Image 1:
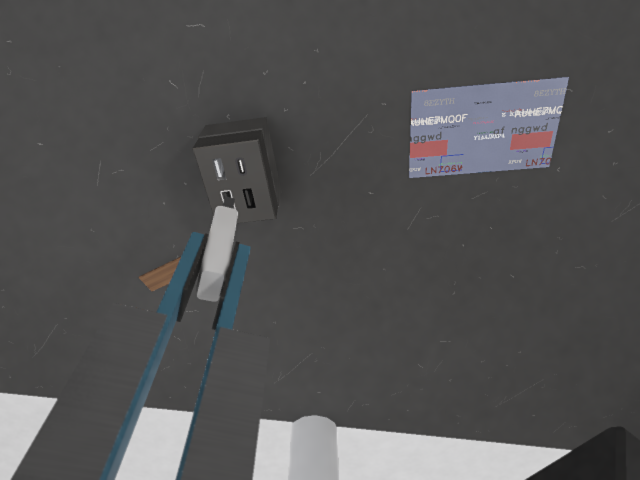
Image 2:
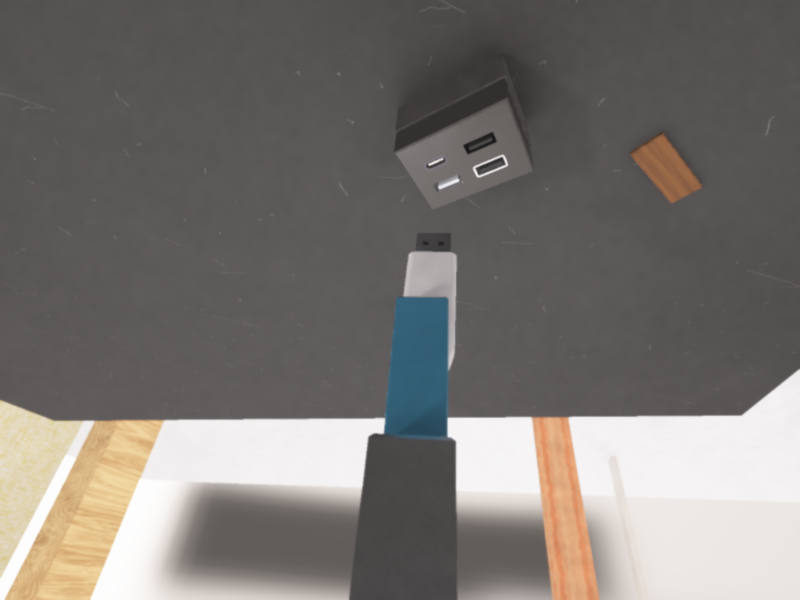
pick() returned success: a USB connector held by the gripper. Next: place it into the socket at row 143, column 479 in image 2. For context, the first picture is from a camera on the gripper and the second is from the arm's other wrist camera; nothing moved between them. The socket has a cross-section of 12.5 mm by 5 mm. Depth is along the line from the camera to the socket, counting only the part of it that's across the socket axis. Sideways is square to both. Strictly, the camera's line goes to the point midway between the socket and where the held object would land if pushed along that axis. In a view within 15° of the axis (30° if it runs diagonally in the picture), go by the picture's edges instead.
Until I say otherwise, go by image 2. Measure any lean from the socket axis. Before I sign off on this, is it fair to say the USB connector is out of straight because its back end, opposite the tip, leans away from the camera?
No

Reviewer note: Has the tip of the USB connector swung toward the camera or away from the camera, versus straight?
The tip has swung 4° away from the camera.

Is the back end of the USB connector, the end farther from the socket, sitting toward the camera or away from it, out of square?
Toward the camera

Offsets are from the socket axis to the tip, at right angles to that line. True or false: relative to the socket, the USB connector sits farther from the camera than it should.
True

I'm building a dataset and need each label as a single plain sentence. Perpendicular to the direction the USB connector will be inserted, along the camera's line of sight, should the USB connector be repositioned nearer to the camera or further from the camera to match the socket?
It should be repositioned nearer to the camera.

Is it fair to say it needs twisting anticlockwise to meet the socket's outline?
Yes

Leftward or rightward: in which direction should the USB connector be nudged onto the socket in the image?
Rightward

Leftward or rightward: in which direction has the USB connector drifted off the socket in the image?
Leftward

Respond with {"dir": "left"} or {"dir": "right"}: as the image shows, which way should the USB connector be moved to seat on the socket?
{"dir": "right"}
